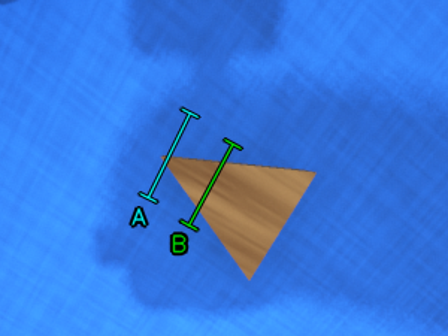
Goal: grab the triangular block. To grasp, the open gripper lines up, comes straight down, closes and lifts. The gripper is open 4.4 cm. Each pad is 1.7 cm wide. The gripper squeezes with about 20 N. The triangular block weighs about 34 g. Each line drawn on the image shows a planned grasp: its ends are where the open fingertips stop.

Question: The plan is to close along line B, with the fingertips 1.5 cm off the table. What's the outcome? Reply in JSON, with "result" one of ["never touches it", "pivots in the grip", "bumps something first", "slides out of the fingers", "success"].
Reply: {"result": "success"}
